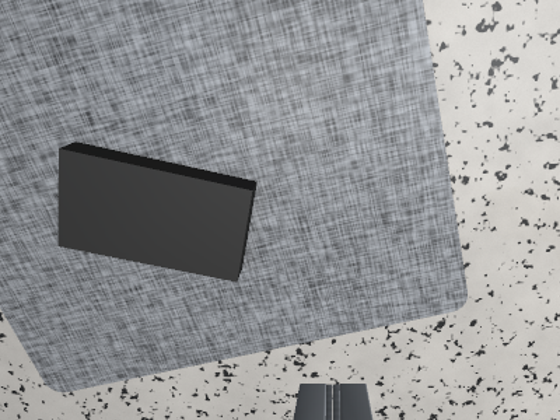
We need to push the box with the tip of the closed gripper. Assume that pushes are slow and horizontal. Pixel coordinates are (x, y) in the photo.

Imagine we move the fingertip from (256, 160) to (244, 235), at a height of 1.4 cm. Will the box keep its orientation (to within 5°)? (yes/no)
no
